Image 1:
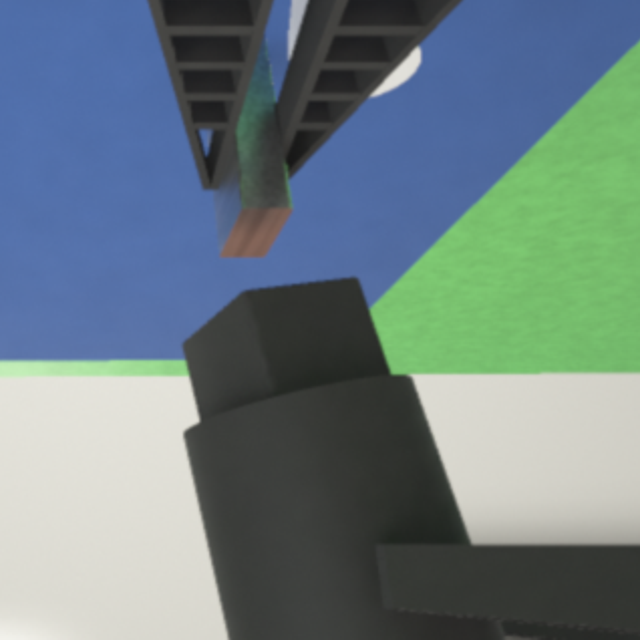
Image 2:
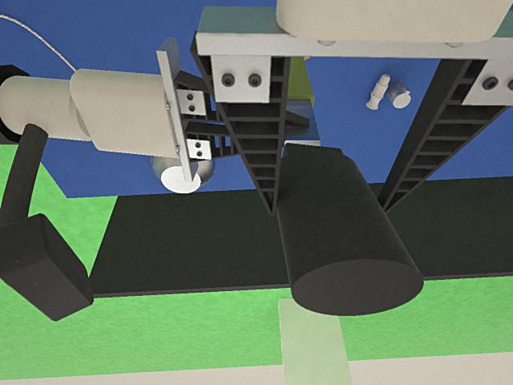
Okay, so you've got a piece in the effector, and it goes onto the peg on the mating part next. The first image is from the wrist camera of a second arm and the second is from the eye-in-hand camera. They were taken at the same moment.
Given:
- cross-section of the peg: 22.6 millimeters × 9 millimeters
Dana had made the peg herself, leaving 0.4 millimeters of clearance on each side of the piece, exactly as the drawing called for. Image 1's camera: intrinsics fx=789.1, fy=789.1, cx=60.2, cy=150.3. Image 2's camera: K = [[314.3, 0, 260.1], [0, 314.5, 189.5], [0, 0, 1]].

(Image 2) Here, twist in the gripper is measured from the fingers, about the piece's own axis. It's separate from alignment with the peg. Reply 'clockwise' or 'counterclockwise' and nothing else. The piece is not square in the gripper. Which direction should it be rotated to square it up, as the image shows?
counterclockwise

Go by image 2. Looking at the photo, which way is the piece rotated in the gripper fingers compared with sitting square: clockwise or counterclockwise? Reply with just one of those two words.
clockwise

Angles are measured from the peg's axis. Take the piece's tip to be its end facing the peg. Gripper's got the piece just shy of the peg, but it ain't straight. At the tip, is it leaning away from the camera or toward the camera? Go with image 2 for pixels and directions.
Away

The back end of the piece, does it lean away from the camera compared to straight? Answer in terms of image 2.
No

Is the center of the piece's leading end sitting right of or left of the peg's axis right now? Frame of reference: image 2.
Right

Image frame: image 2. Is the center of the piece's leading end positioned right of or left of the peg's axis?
Right

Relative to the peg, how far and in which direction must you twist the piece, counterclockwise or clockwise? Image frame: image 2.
Twist it 9° counterclockwise.

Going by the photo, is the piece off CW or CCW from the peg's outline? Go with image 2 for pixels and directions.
It's off 9° CW.

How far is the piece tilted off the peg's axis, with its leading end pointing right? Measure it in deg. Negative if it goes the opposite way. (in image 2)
-5
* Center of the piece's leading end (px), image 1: (262, 313)
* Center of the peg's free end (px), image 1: (254, 234)
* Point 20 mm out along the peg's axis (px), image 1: (268, 342)
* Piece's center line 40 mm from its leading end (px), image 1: (333, 563)
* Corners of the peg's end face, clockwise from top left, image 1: (242, 208), (294, 208), (264, 257), (218, 257)
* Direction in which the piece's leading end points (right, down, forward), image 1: [-0.16, -0.88, 0.44]
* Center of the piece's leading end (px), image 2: (309, 160)
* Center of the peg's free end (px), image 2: (302, 146)
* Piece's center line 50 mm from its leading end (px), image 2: (330, 216)
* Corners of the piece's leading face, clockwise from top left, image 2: (285, 142), (341, 148), (331, 176), (278, 172)
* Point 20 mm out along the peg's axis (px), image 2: (306, 167)
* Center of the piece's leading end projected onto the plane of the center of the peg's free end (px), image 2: (306, 145)
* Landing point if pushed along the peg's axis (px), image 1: (252, 240)

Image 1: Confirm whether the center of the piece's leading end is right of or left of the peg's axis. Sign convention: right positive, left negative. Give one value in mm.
-0.4
